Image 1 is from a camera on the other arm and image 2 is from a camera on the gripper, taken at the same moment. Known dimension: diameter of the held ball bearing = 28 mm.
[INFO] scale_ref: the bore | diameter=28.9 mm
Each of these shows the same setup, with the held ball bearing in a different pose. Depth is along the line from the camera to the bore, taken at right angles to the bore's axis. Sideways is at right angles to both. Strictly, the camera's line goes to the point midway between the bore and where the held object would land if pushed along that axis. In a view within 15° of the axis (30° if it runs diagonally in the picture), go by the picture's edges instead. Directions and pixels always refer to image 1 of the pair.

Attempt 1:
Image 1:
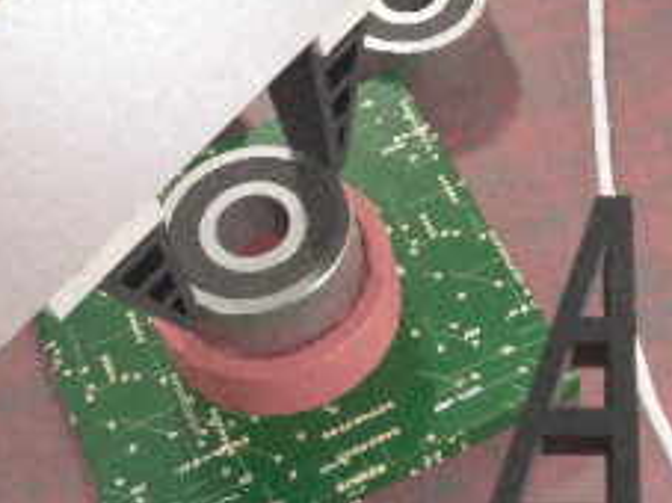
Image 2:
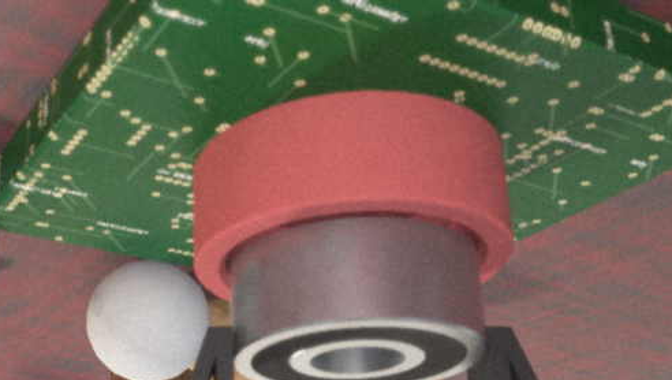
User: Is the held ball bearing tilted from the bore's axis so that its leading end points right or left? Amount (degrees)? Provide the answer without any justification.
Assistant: 0°

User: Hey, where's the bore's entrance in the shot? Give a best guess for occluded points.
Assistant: (268, 266)

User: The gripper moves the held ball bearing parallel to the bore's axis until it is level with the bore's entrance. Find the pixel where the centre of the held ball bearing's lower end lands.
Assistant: (268, 267)

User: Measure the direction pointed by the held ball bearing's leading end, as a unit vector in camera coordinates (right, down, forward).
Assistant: [0.04, 0.56, 0.83]

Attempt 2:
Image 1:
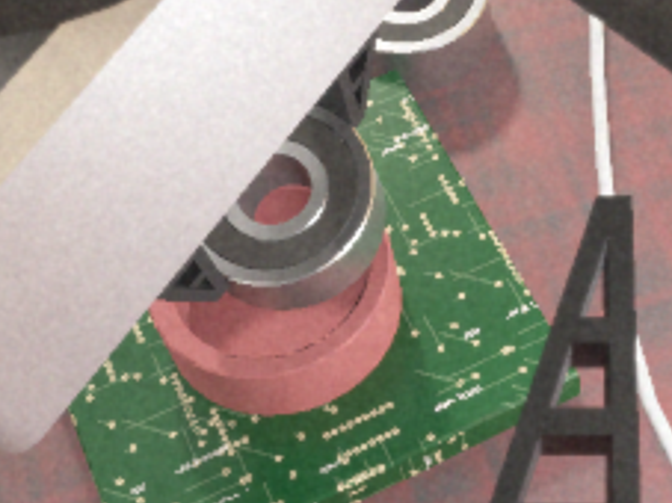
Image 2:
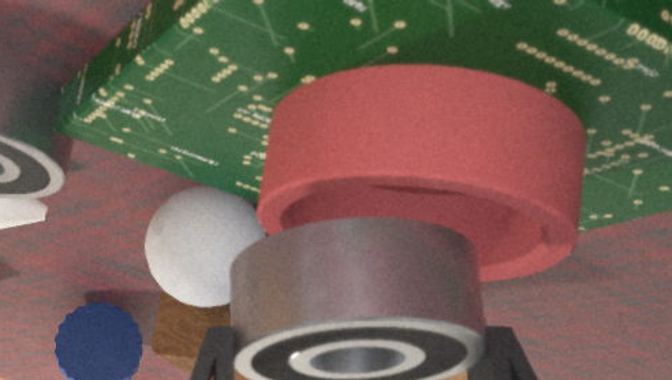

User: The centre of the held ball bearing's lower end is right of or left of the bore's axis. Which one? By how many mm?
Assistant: 5.4 mm right

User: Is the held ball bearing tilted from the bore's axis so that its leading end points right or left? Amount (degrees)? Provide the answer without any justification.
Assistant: 5° right

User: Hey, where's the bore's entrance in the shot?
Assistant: (268, 266)

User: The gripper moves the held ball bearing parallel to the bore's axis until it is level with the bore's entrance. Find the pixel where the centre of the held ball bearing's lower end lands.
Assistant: (296, 237)

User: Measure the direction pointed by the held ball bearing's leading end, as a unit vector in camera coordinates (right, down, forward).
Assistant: [0.05, 0.38, 0.92]

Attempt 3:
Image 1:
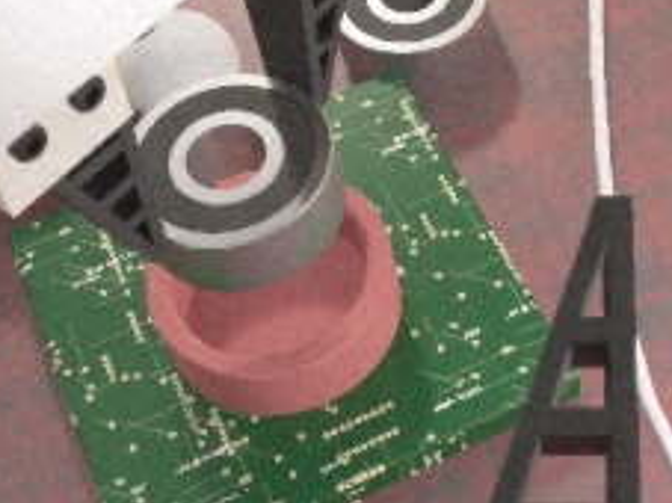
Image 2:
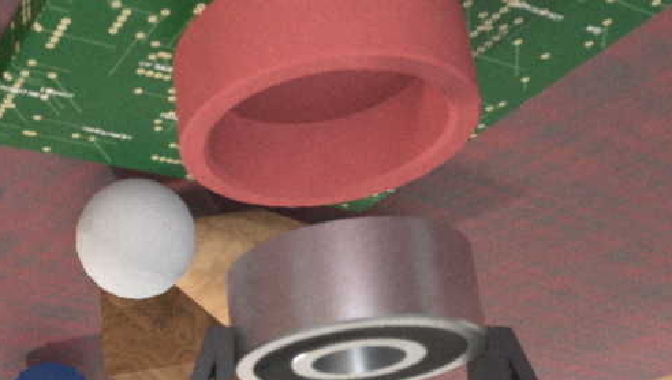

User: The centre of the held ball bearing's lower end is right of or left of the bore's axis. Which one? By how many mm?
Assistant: 0.1 mm right

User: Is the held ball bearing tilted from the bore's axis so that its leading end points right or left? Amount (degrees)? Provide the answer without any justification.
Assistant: 0°

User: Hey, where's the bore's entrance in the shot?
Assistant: (268, 266)

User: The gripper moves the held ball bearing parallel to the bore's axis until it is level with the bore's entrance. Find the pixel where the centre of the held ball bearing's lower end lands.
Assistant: (268, 267)

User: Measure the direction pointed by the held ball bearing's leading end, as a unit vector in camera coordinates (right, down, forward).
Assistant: [0.05, 0.56, 0.83]

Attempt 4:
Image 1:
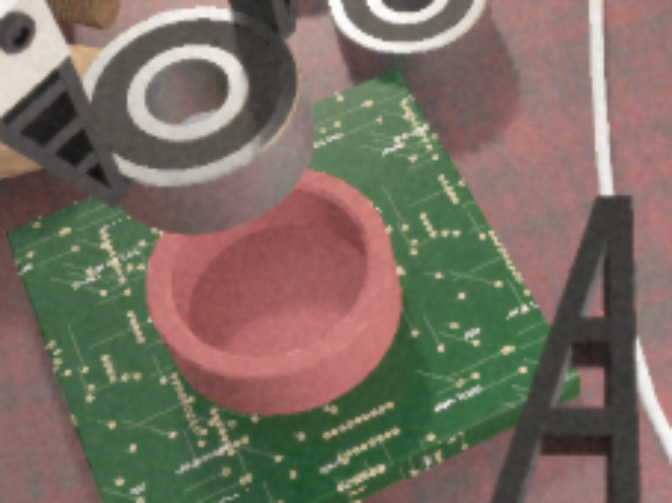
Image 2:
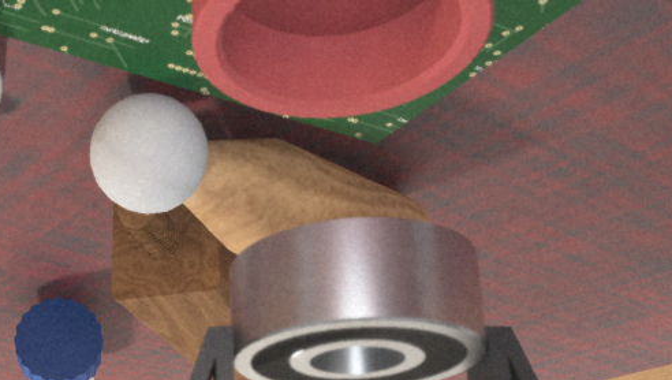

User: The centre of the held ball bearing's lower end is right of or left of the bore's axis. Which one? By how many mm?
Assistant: 1.5 mm left

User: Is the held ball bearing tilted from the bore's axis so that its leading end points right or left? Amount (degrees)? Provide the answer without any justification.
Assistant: 0°

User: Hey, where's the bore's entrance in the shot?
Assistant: (268, 266)

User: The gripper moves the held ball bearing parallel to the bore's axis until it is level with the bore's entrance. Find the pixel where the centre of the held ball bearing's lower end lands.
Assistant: (254, 259)

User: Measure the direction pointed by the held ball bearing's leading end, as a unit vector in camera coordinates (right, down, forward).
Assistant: [0.05, 0.56, 0.83]

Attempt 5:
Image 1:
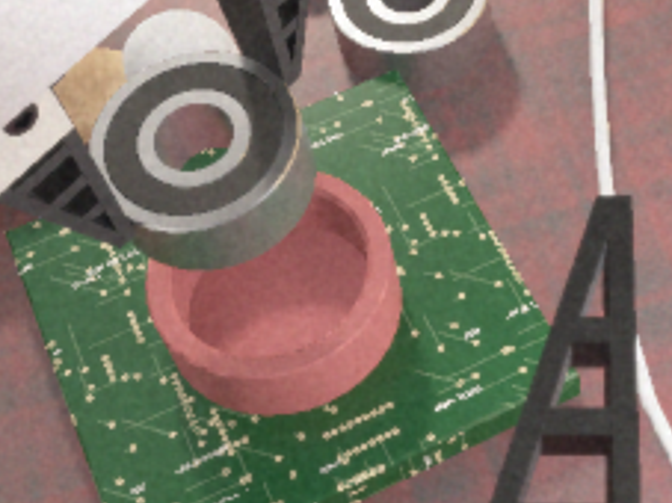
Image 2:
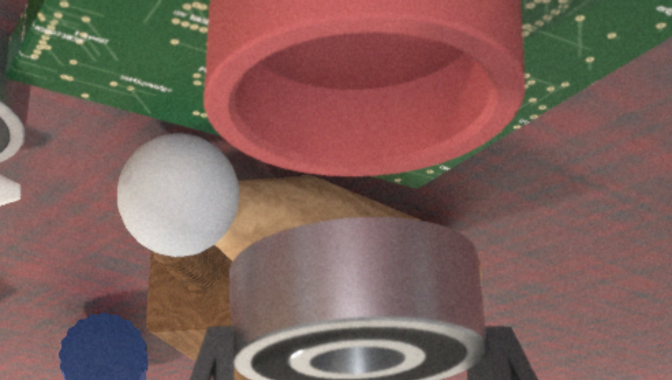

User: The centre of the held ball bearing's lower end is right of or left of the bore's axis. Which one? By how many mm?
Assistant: 2.4 mm left

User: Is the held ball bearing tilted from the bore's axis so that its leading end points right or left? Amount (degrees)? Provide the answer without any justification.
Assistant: 2° right

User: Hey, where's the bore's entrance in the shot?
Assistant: (268, 266)

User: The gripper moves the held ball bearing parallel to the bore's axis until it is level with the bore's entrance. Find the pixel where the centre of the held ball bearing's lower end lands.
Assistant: (242, 248)

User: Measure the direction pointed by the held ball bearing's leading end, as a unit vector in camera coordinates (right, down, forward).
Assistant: [0.06, 0.50, 0.86]

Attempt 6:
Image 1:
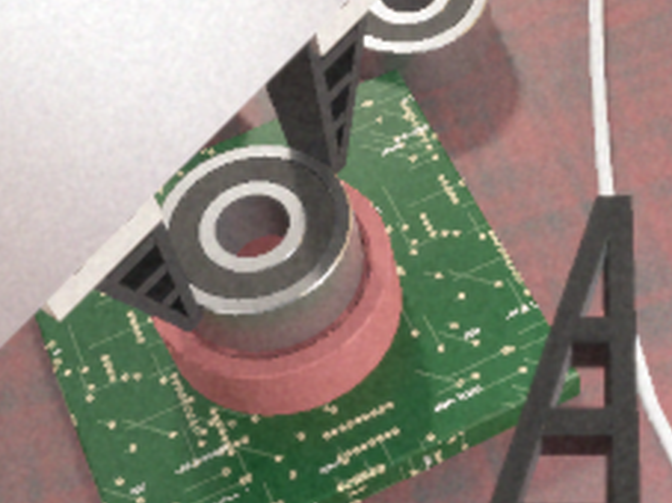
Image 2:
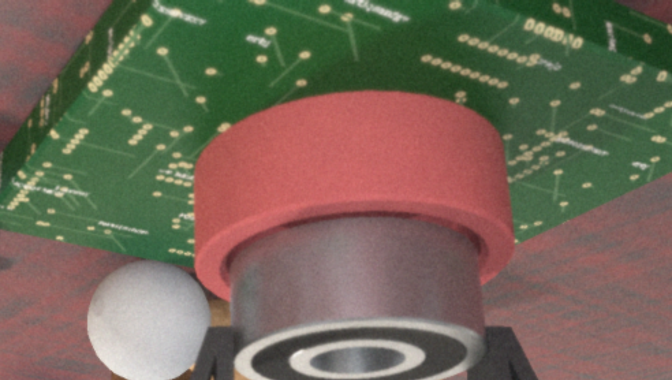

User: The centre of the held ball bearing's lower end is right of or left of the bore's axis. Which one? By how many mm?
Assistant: 0.0 mm

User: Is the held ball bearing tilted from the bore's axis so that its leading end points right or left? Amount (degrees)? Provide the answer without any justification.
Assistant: 0°

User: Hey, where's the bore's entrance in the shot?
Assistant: (268, 266)

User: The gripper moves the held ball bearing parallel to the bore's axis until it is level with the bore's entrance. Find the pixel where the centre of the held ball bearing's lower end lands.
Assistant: (268, 266)

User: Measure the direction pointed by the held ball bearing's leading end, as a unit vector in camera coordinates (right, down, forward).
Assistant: [0.05, 0.56, 0.83]
